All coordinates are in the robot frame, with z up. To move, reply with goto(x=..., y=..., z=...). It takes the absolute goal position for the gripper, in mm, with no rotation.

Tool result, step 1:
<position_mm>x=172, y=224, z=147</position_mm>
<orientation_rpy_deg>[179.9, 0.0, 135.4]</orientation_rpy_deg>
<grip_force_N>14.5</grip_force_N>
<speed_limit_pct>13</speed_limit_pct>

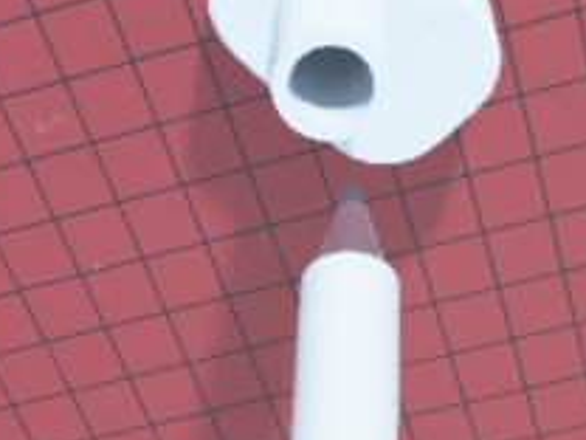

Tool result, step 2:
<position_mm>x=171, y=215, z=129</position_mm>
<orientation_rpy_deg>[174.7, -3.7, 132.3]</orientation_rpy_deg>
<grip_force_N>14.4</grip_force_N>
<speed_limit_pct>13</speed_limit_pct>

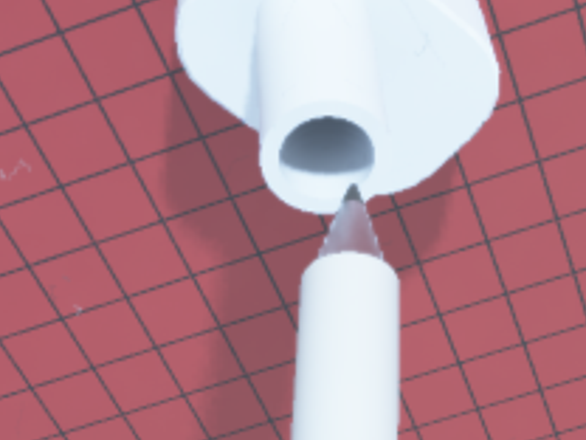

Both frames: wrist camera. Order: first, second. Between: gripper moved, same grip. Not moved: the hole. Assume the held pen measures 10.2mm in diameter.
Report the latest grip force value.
14.4 N
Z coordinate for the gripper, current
129 mm
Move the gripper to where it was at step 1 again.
goto(x=172, y=224, z=147)
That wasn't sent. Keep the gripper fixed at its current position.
goto(x=171, y=215, z=129)
